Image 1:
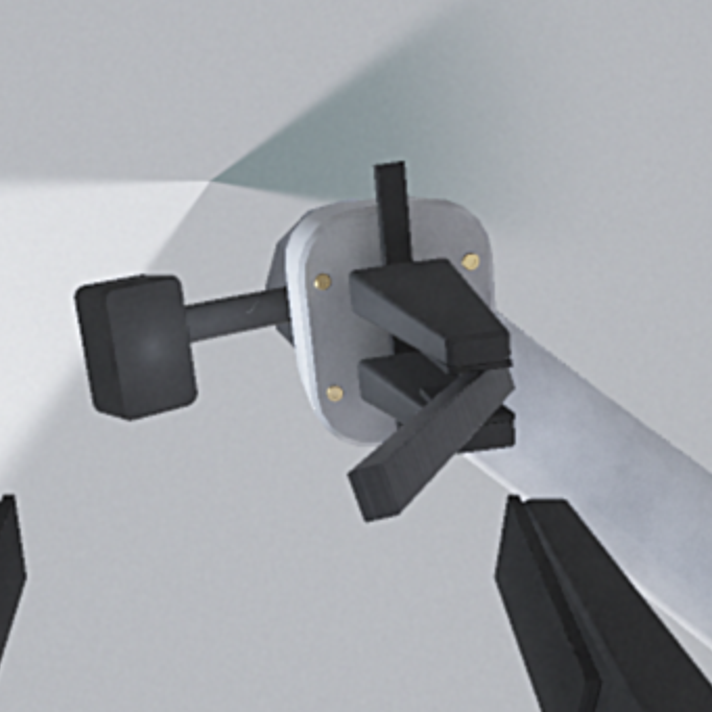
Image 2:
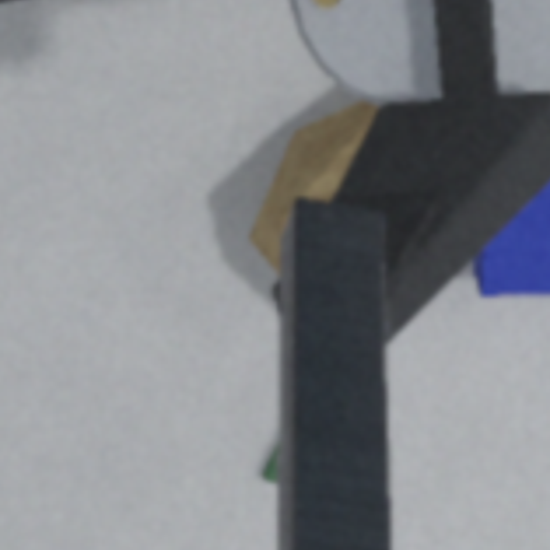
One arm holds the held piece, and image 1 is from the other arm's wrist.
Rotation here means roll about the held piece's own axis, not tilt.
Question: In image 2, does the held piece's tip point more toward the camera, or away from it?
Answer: Away

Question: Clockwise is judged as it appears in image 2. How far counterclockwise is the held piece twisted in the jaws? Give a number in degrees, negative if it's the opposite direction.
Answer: -15

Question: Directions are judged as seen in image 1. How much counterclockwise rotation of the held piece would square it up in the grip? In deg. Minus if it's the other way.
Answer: -15
